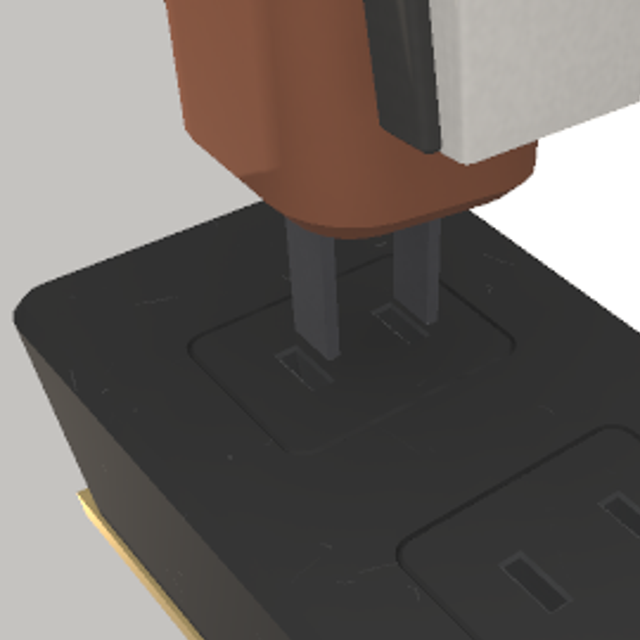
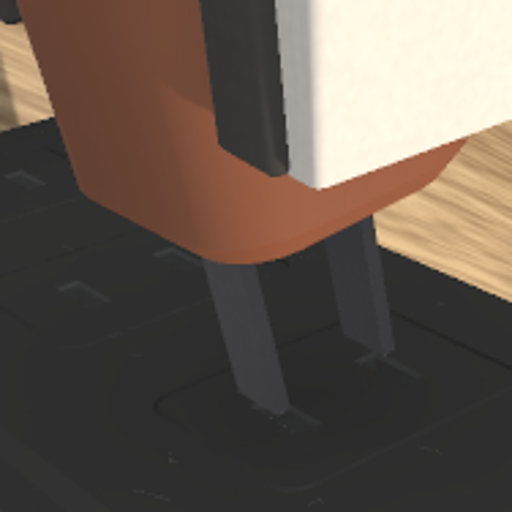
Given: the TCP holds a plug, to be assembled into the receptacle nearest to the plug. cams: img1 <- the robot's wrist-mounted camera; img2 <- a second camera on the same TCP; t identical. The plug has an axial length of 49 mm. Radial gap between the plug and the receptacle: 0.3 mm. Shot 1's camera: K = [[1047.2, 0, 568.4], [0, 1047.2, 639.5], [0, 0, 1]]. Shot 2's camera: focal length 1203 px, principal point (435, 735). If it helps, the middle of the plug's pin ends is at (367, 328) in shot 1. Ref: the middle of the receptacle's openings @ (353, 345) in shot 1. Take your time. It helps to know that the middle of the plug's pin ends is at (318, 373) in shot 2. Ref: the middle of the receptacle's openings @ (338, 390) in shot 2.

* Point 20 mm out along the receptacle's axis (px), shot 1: (328, 173)
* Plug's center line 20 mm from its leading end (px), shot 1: (362, 145)
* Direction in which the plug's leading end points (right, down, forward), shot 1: [-0.12, 0.64, 0.75]
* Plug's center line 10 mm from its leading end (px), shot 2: (296, 274)
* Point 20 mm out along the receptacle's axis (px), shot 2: (314, 176)
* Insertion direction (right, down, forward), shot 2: [0.05, 0.72, 0.69]
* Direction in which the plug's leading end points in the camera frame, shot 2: [0.12, 0.66, 0.74]
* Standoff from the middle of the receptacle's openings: 2.1 mm
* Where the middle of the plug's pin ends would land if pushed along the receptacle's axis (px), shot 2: (320, 393)
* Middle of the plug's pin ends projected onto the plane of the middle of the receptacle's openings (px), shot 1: (369, 343)

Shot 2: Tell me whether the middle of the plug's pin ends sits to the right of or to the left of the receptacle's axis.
Left

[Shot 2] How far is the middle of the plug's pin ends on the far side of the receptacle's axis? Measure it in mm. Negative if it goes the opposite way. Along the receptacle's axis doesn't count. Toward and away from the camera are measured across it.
-0.2

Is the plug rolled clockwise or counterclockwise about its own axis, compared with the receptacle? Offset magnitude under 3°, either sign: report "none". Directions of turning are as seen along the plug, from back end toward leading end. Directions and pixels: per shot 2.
none

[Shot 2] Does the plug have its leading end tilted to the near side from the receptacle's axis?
No

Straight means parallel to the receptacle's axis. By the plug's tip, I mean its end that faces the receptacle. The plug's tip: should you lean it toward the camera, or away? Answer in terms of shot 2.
toward

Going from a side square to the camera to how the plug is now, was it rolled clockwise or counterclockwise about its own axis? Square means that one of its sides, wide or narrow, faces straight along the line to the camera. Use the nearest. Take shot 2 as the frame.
Counterclockwise

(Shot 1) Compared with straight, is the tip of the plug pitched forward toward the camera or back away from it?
The tip is pitched forward toward the camera.

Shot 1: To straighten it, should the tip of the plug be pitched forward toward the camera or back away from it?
The tip should be pitched back away from the camera.
